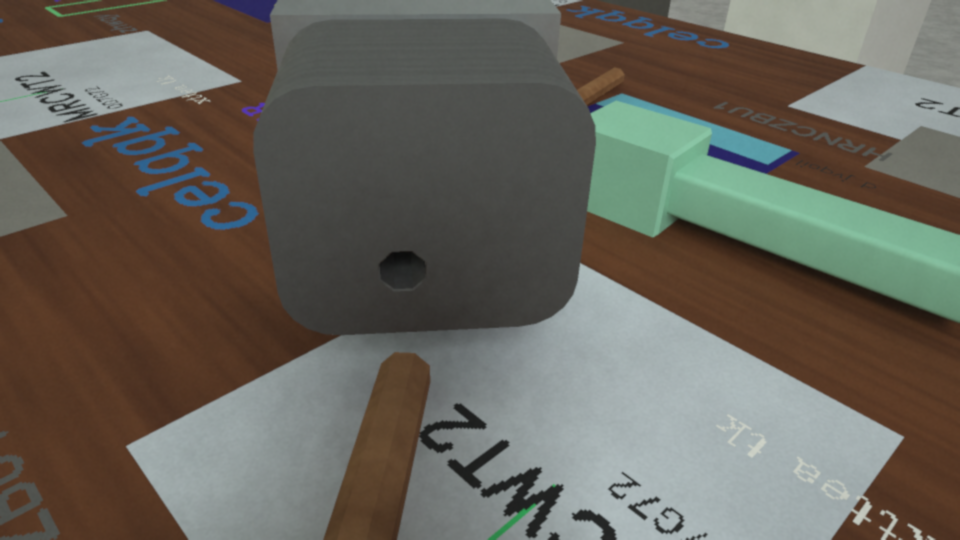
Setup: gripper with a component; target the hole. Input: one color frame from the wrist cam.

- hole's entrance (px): [402, 271]
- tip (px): [406, 371]
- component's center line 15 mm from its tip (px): [386, 444]
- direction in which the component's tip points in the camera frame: [0.08, -0.47, 0.88]
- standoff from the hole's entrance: 23.4 mm
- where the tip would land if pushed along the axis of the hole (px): [403, 276]
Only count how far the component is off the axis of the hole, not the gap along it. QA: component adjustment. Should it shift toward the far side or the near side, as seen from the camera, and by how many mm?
Near side, 1.1 mm
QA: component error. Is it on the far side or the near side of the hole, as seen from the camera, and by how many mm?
Far side, 1.1 mm
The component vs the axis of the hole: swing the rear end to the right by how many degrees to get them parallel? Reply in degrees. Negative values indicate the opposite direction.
10
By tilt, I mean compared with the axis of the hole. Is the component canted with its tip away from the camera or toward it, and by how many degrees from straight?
Tip away from the camera, 7°
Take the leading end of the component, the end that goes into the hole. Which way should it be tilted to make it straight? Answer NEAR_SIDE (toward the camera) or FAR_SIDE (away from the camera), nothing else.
NEAR_SIDE
